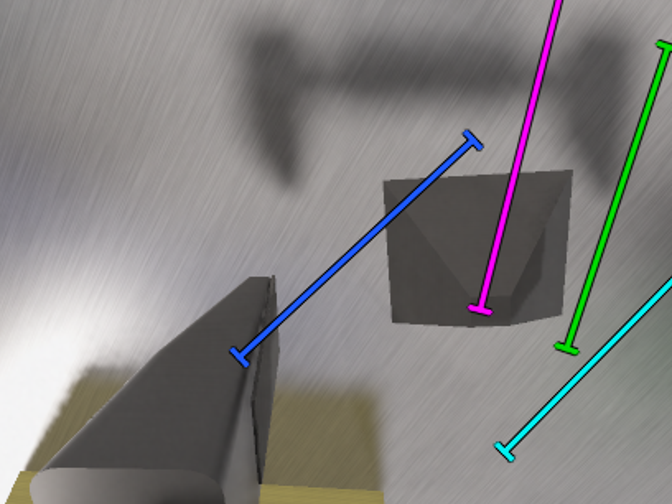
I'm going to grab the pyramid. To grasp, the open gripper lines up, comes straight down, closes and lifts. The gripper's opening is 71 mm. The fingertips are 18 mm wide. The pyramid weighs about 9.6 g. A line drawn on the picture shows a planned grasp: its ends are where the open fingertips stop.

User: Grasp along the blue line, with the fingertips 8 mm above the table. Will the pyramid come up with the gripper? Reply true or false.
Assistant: false
